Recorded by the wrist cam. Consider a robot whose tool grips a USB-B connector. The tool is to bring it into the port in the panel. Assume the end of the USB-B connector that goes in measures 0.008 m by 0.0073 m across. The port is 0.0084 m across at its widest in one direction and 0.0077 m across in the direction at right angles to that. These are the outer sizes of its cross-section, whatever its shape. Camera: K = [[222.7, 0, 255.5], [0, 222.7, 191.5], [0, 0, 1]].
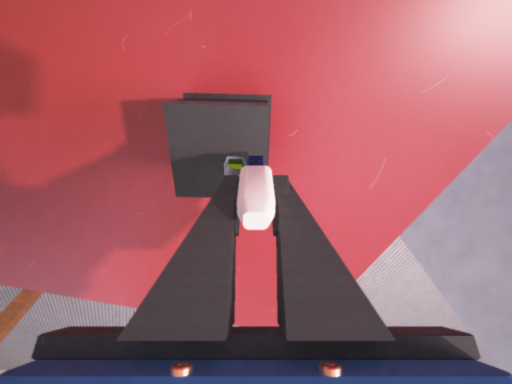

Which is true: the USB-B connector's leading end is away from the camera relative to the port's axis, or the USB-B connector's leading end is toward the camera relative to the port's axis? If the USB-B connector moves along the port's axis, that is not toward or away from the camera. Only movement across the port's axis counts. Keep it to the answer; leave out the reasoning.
toward

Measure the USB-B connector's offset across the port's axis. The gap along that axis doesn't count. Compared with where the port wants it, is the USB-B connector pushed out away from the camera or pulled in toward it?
Pulled in

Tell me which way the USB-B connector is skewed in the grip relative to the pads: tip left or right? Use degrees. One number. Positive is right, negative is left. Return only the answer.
0

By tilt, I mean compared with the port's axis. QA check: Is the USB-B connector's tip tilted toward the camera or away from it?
The tip is tilted 9° toward the camera.

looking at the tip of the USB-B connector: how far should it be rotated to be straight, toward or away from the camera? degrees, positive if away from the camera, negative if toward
+9°

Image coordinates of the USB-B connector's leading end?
(256, 162)

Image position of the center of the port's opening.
(235, 166)

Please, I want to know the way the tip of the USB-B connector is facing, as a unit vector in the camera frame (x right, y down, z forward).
[0.00, -0.56, 0.83]

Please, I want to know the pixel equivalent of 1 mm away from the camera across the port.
2.0

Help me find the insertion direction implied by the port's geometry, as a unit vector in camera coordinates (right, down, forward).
[0.00, -0.43, 0.90]

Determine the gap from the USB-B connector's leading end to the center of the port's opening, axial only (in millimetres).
6.3 mm

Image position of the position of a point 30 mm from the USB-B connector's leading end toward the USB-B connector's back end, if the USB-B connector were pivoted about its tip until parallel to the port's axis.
(255, 192)

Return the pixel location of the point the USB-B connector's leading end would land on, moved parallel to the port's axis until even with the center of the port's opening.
(256, 158)

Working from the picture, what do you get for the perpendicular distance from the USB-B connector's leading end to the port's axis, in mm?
10.4 mm
